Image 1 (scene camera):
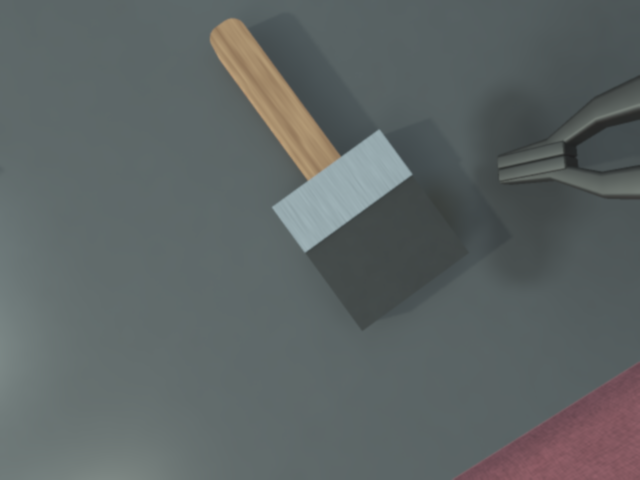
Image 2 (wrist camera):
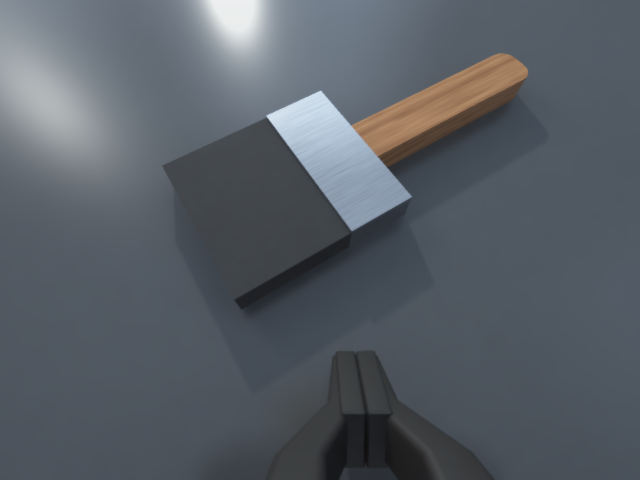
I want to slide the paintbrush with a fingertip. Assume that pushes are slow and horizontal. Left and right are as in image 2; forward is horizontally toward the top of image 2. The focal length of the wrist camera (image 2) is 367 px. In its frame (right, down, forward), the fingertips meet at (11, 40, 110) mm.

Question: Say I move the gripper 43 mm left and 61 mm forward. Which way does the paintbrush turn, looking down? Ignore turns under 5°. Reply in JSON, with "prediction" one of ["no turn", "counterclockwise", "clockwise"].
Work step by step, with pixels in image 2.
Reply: The push goes from (355, 373) to (232, 198).
In image 2, it goes mostly up.
The center of mass is at (339, 162).
The push's line passes left of the center of mass.
Pushing up, left of the center of mass, turns it clockwise.
Answer: {"prediction": "clockwise"}
